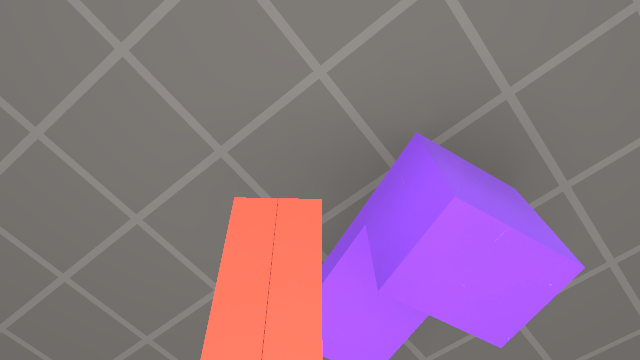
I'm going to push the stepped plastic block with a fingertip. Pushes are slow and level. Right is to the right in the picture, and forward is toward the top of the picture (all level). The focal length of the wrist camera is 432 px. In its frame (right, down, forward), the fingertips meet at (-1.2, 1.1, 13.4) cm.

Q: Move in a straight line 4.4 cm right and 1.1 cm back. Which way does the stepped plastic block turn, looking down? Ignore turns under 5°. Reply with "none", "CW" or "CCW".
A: CW
